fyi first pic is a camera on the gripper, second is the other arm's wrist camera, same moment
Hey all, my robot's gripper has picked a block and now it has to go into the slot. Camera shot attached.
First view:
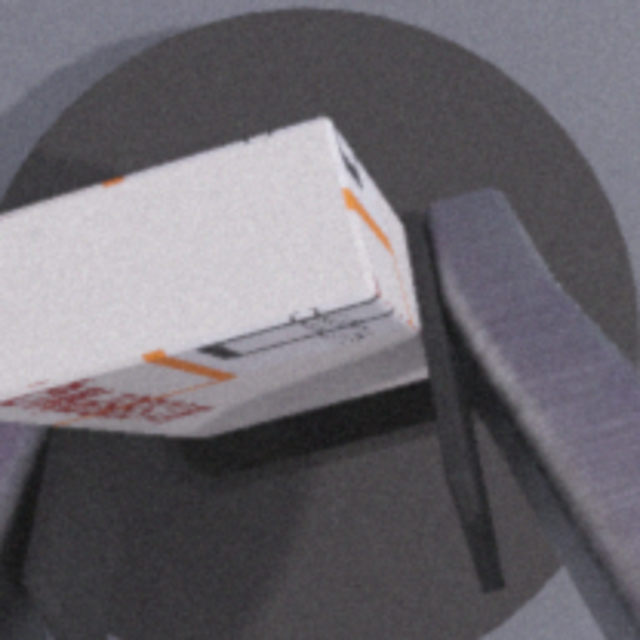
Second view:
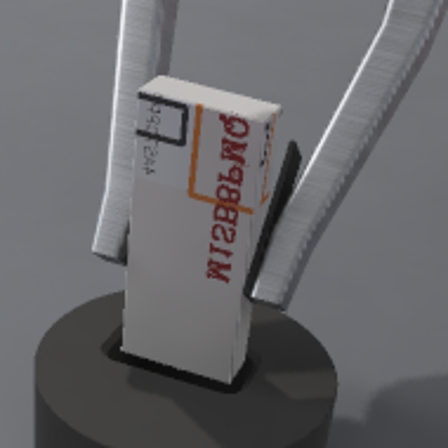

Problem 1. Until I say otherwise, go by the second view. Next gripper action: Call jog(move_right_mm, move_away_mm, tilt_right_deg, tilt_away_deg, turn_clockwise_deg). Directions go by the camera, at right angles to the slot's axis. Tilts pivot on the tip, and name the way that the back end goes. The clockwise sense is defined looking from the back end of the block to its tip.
jog(-0.4, 1.5, 0, 0, 0)
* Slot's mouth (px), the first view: (323, 361)
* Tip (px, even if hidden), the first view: (313, 352)
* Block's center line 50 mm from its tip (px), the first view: (213, 308)
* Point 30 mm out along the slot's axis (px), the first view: (275, 339)
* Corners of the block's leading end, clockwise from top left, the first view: (178, 338), (427, 269), (453, 366), (201, 434)
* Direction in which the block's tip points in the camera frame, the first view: [0.20, 0.14, 0.97]
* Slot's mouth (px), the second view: (182, 354)
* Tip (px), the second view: (183, 356)
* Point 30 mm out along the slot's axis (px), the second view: (191, 260)
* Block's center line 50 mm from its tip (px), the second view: (200, 193)
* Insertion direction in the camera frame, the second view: [-0.15, 0.83, 0.54]
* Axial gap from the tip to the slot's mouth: 0.3 mm
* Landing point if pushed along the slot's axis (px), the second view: (183, 357)
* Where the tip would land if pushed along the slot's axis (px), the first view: (313, 352)
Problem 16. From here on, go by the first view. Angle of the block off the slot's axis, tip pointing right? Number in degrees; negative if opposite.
0
